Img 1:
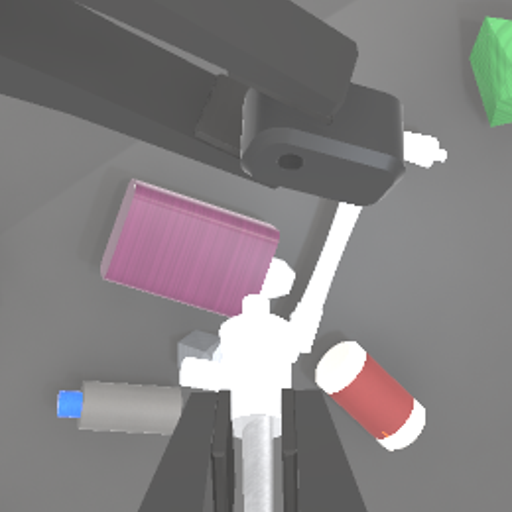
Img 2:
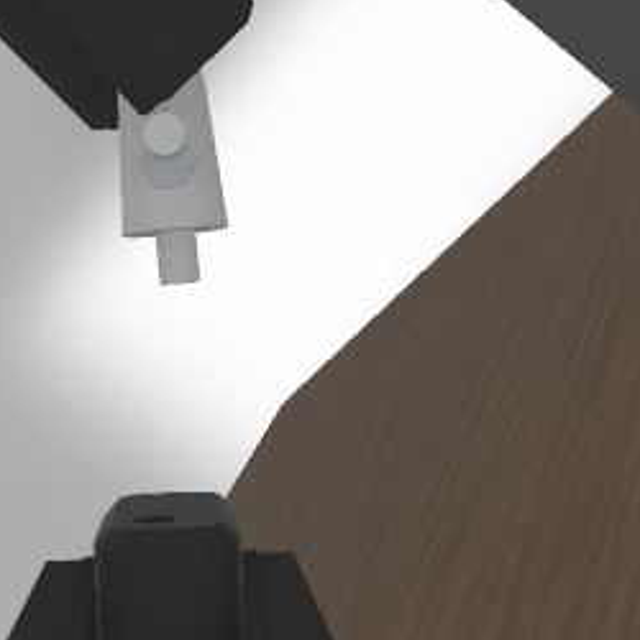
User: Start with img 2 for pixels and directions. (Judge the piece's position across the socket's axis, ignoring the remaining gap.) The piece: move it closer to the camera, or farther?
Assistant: Farther
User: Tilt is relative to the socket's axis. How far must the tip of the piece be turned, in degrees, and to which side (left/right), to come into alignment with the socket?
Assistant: 3.2 degrees, left
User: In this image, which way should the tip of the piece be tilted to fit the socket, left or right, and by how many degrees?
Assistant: Left, 3.2 degrees
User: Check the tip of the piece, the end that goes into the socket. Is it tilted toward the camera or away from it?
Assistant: Toward the camera
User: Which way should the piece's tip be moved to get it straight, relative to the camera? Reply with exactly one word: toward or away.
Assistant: away
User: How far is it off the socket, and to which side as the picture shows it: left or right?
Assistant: 3.8 mm to the right
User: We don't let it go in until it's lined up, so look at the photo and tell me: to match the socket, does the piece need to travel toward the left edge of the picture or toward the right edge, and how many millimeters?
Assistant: Toward the left edge, 3.8 mm
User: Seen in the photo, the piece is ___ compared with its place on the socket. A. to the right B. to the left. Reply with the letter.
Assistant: A
